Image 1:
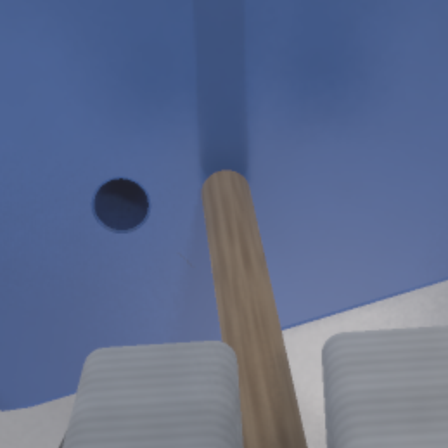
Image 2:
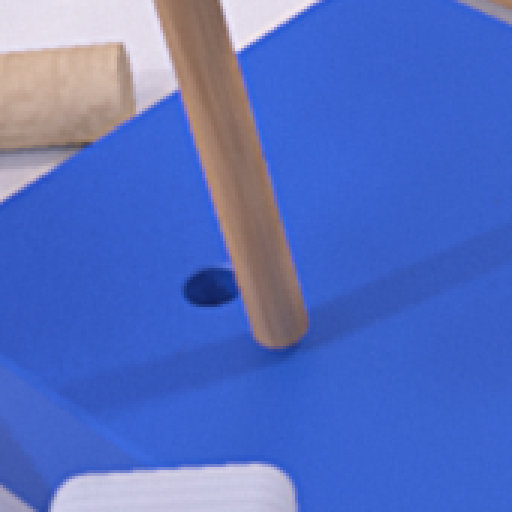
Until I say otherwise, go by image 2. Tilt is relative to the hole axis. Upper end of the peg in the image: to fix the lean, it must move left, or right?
right
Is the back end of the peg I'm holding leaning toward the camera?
Yes.
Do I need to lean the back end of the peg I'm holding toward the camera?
No.
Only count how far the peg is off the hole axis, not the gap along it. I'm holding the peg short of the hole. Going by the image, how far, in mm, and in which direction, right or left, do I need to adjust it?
5 mm, left
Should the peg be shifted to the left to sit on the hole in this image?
Yes
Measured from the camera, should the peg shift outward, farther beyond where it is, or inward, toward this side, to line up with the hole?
Outward
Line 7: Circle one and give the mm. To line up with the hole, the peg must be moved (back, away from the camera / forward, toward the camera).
Back, away from the camera, 9 mm
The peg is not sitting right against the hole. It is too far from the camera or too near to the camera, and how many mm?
Too near to the camera, by 9 mm.
